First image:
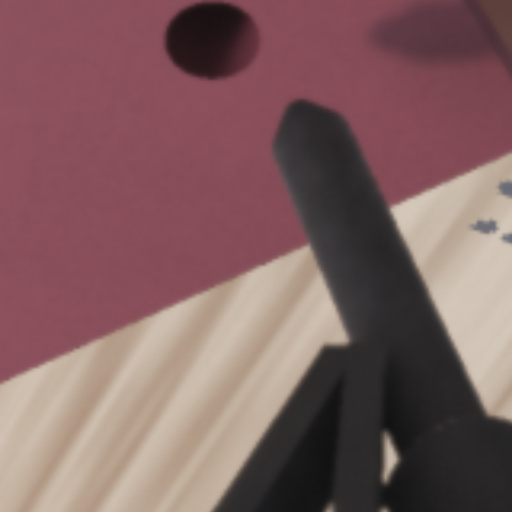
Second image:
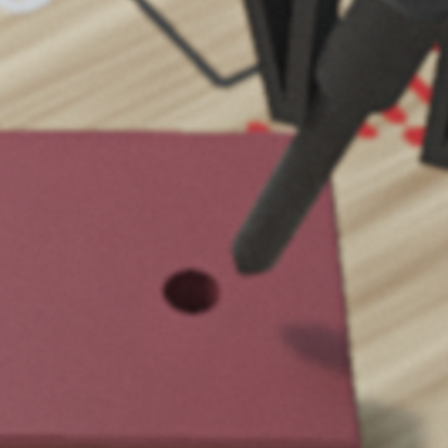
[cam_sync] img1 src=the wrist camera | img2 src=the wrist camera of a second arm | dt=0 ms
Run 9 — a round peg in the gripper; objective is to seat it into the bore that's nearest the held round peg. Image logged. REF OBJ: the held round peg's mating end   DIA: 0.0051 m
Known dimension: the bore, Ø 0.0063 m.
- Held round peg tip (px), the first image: (299, 112)
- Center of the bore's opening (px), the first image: (212, 40)
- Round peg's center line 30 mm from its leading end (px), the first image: (456, 468)
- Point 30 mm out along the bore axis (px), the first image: (203, 374)
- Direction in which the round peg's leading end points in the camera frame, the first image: [-0.33, -0.49, 0.81]
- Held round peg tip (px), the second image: (244, 268)
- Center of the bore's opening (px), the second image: (191, 291)
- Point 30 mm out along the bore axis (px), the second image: (220, 84)
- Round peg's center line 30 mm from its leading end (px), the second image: (357, 81)
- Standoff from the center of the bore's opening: 0.75 cm
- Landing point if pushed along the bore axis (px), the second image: (236, 314)
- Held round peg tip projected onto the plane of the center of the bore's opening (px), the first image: (296, 43)
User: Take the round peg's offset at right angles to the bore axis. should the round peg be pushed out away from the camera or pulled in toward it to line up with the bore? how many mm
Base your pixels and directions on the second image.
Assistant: pushed out away from the camera, 2.2 mm
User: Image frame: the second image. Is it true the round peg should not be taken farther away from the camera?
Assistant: No
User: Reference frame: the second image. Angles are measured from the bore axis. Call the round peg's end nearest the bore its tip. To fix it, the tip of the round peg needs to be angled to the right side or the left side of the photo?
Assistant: It needs to be angled to the right side.
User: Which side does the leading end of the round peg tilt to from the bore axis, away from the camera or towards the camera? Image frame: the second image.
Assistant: Away
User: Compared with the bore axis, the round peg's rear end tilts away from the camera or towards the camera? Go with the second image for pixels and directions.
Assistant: Towards
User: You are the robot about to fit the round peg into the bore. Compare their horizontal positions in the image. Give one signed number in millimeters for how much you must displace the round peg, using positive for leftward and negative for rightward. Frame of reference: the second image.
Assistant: +5.1 mm
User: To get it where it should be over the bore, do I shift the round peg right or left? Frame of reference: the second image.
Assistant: left
